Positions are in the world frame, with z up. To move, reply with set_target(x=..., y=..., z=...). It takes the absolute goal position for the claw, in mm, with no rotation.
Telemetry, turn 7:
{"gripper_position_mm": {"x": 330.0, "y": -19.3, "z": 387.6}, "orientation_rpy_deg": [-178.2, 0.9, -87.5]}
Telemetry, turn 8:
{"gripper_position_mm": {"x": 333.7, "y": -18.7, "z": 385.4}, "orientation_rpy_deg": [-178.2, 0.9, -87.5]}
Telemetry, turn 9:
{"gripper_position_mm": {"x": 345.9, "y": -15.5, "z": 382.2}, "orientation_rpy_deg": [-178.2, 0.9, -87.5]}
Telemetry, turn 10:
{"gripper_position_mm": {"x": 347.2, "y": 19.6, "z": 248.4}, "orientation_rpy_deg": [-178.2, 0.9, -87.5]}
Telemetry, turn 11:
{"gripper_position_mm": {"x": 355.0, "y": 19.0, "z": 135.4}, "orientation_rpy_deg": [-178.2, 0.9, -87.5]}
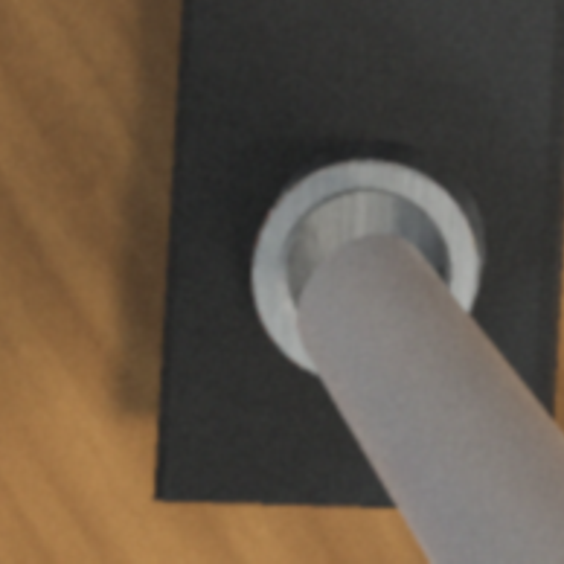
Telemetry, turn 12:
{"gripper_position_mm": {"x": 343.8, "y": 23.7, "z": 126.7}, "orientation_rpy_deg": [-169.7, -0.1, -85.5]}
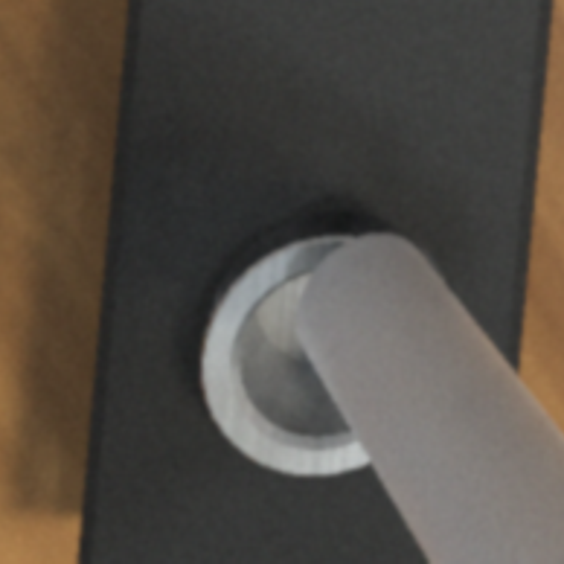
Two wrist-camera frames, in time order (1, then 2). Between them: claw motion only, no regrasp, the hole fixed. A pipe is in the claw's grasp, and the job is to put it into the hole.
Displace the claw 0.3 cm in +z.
set_target(x=343.8, y=23.7, z=129.7)
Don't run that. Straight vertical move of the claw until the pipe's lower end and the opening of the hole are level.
set_target(x=343.8, y=23.7, z=122.6)
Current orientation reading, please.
[-169.7, -0.1, -85.5]
